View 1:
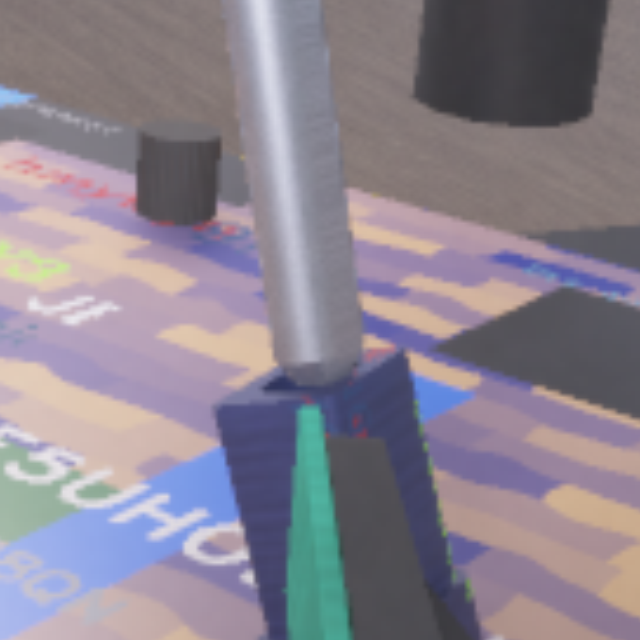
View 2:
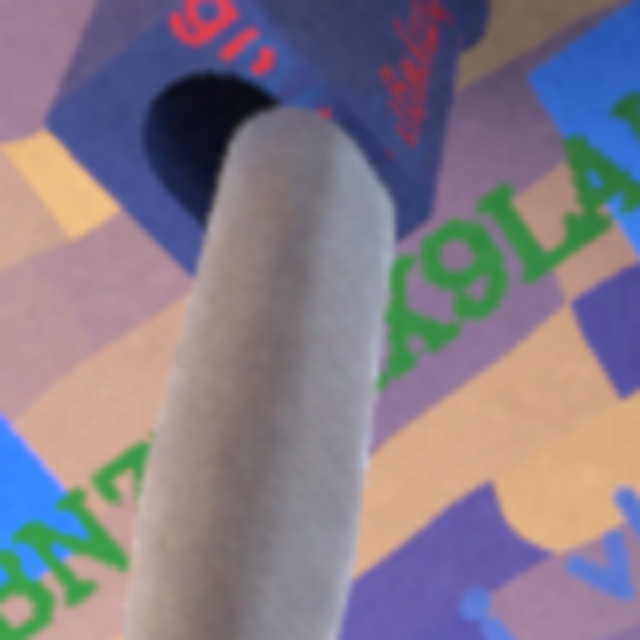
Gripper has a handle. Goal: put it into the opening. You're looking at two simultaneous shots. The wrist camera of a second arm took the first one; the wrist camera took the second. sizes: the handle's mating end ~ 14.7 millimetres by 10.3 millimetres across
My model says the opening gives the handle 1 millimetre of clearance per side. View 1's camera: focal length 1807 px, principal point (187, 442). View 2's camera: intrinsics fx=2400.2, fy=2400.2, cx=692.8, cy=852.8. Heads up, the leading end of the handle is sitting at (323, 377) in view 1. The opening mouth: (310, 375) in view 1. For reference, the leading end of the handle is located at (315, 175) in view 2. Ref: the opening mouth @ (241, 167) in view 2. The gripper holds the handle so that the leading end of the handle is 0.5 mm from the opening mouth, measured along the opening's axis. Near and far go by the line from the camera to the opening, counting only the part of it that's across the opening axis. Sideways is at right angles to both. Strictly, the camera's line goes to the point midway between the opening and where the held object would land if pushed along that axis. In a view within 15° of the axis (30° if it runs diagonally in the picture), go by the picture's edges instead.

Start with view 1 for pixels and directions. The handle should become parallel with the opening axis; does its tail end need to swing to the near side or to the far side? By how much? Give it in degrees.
1° to the far side
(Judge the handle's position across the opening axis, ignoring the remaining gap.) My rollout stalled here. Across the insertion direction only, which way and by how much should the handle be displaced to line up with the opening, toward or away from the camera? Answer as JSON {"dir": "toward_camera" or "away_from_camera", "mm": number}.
{"dir": "away_from_camera", "mm": 5.5}
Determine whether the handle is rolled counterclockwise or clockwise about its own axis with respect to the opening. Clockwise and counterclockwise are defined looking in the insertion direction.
clockwise
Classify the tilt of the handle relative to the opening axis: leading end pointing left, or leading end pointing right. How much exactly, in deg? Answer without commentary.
5° left
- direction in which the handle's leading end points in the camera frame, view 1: [0.15, 0.95, 0.26]
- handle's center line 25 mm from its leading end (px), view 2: (288, 319)
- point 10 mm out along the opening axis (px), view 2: (223, 229)
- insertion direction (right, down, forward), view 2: [0.00, -0.68, 0.73]
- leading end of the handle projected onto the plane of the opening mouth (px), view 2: (316, 172)
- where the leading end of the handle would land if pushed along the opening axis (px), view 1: (324, 381)
